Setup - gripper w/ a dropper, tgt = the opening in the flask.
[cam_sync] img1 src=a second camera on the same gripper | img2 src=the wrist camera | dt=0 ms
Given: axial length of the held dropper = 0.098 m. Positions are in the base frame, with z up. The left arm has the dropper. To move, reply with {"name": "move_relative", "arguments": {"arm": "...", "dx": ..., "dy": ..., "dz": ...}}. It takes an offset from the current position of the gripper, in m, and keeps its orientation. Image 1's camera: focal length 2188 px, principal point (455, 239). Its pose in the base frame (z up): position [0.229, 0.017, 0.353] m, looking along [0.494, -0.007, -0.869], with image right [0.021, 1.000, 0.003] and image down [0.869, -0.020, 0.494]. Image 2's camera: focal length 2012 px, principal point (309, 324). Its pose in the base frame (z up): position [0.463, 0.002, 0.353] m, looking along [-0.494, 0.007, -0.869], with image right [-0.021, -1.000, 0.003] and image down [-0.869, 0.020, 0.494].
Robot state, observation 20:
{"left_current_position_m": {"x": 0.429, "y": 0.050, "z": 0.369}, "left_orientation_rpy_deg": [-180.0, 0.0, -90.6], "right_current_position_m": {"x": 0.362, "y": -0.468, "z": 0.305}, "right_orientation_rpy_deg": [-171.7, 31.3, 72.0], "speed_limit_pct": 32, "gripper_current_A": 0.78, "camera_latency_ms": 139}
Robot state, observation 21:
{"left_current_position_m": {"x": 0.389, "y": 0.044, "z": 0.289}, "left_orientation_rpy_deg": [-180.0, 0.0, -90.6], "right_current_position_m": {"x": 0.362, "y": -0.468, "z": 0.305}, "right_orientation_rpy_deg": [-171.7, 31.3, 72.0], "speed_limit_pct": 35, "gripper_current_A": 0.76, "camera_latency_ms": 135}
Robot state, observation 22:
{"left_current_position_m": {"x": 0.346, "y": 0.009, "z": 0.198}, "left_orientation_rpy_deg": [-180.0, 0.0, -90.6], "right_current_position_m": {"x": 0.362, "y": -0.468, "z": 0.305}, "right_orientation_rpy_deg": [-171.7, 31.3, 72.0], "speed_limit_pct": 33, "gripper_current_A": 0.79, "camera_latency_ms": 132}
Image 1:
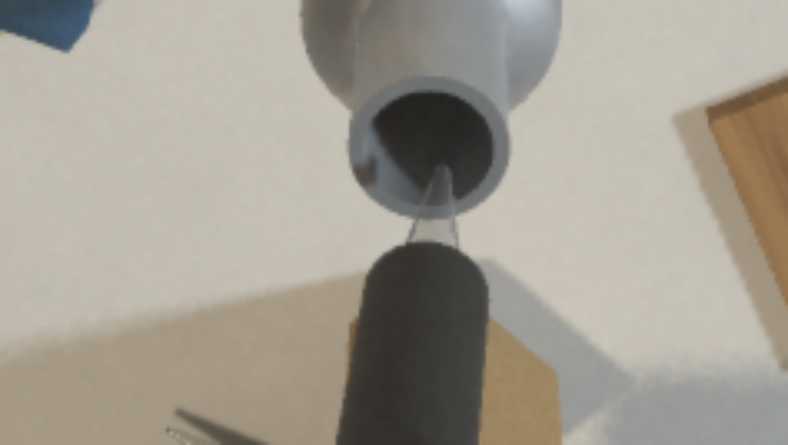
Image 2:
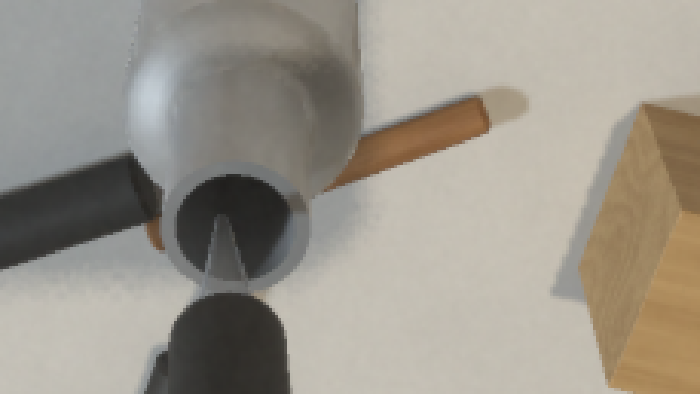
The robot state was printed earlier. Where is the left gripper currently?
{"x": 0.346, "y": 0.009, "z": 0.198}
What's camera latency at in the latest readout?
132 ms
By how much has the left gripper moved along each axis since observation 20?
{"x": -0.083, "y": -0.041, "z": -0.171}
